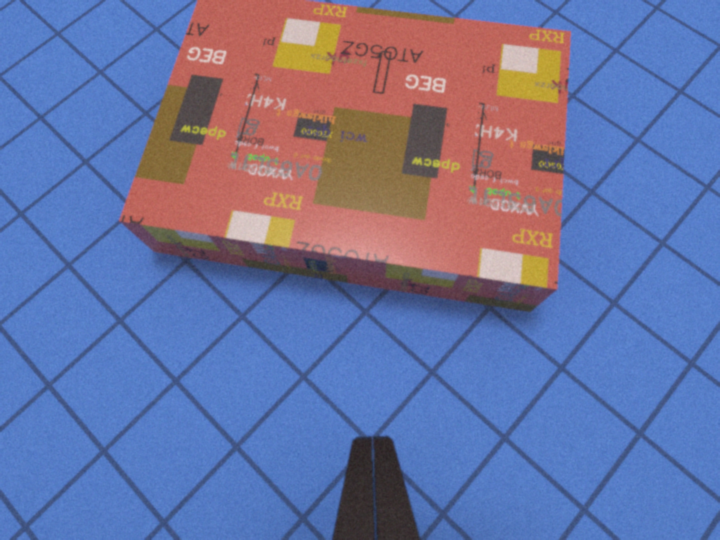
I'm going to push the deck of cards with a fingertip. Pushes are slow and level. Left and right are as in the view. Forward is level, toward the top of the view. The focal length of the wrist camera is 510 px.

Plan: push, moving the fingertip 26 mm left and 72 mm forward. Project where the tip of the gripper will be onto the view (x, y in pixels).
[267, 150]

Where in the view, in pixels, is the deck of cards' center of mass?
[359, 143]

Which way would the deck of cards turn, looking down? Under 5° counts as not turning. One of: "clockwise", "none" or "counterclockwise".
clockwise
